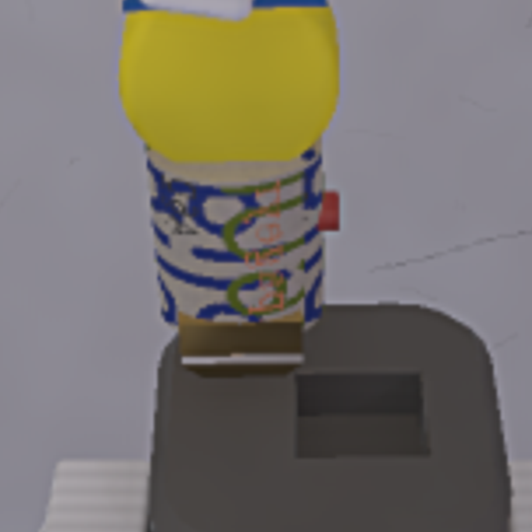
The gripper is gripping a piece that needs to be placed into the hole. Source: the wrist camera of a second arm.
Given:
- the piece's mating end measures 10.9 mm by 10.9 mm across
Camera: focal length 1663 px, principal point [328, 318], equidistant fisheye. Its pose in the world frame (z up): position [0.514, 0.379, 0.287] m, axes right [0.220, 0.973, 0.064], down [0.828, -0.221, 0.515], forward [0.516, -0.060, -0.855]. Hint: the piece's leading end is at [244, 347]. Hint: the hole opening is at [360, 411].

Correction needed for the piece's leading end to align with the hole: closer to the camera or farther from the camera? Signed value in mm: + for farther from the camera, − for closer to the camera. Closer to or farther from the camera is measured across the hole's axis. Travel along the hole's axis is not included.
-8.2

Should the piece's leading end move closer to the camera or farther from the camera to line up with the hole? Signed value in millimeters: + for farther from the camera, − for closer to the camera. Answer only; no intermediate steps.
-8.2

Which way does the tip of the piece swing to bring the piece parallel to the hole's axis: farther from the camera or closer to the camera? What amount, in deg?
6° closer

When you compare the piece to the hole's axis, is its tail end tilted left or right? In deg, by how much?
0°

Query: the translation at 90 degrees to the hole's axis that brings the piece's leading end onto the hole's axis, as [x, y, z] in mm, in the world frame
[3.3, 9.8, 8.6]

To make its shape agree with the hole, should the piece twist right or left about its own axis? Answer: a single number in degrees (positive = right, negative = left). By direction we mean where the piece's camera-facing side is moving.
0

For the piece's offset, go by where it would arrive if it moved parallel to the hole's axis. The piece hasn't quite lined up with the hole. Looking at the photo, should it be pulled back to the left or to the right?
It should be pulled back to the right.

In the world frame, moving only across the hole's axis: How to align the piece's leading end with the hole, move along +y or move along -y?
+y

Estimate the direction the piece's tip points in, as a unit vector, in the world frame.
[0.95, -0.20, -0.22]

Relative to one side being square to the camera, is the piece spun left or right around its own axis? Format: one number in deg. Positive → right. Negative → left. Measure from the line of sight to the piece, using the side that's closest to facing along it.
-3

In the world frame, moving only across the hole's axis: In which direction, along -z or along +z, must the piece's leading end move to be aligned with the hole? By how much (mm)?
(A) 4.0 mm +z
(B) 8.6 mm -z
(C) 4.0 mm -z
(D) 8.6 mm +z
D
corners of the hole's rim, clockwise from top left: [296, 371], [420, 369], [428, 453], [297, 456]
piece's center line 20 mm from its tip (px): [235, 183]
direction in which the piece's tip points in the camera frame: [0.00, 0.72, 0.69]
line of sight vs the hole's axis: 49°

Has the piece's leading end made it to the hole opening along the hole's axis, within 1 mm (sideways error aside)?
yes
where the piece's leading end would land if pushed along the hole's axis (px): [244, 355]
